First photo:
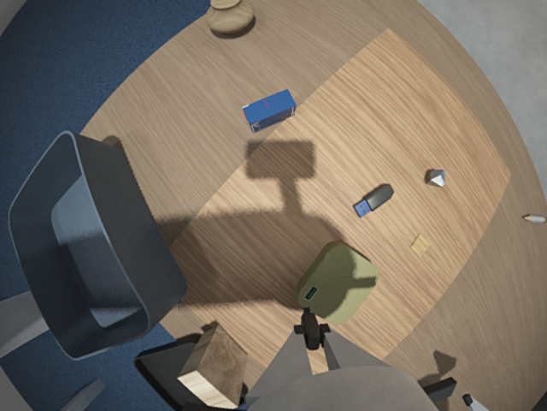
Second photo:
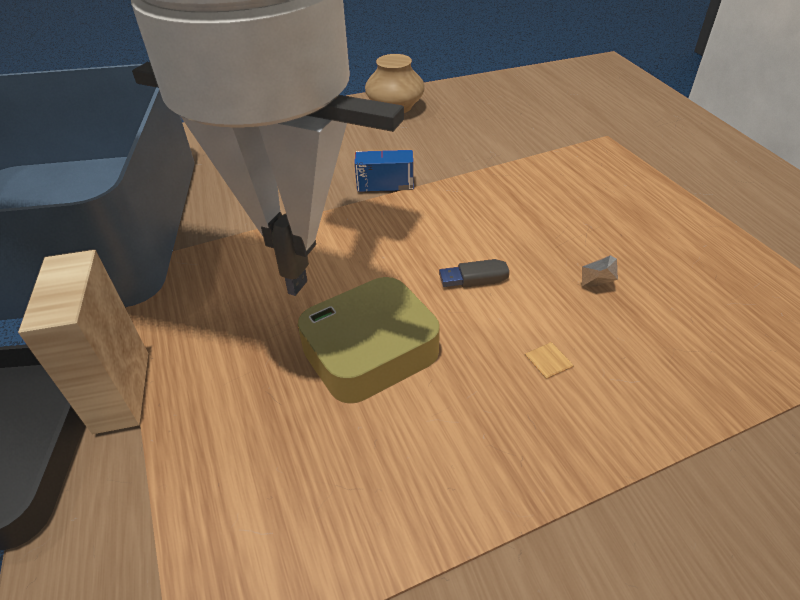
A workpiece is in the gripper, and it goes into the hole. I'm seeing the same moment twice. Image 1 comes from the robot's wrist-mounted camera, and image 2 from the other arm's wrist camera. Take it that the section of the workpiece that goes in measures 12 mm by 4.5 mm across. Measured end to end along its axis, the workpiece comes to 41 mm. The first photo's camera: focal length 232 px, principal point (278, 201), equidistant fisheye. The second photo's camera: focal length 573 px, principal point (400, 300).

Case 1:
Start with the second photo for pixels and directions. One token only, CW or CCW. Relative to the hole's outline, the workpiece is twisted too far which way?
CCW

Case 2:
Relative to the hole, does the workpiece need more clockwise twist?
Yes.

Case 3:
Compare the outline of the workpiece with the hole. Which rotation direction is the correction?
Clockwise

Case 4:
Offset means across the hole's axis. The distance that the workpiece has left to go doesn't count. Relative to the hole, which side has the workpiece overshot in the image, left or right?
Left

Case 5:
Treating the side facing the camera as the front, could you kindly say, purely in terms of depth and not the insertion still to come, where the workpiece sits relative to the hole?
In front of it
